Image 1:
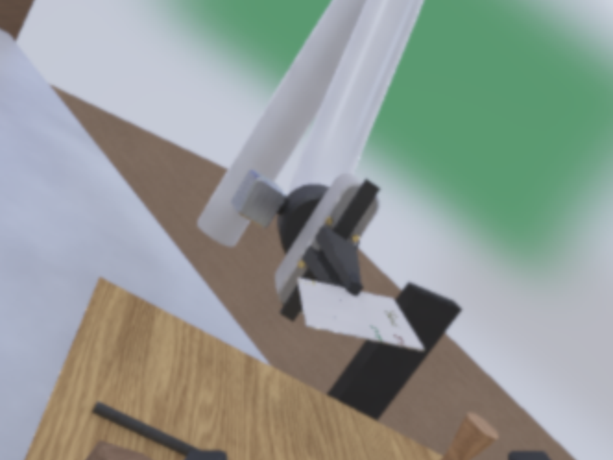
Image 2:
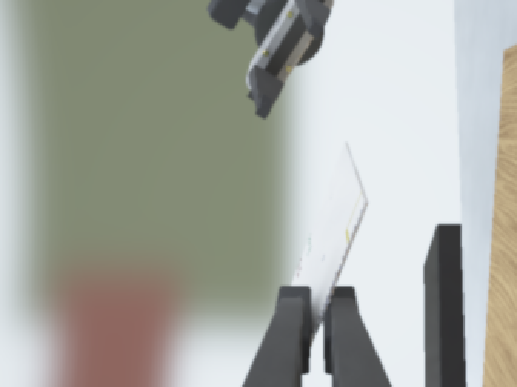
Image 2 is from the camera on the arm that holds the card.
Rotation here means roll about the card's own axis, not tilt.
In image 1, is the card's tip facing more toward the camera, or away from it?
Toward
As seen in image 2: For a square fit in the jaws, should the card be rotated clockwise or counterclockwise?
Counterclockwise
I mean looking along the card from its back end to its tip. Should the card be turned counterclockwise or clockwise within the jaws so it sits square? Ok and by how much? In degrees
Counterclockwise, 20°
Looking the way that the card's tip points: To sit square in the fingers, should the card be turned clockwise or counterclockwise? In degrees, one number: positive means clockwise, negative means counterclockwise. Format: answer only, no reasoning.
-20
